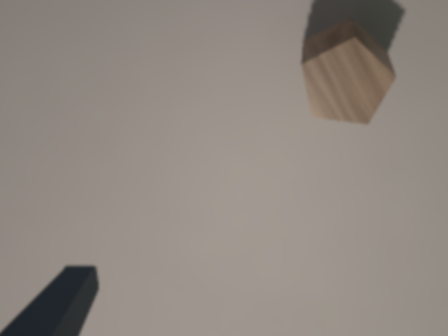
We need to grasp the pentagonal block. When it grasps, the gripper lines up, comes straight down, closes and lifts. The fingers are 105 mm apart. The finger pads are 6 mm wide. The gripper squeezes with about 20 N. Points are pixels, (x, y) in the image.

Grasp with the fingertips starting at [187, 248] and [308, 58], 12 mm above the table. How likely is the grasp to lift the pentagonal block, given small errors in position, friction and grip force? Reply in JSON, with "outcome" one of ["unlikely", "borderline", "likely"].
{"outcome": "unlikely"}
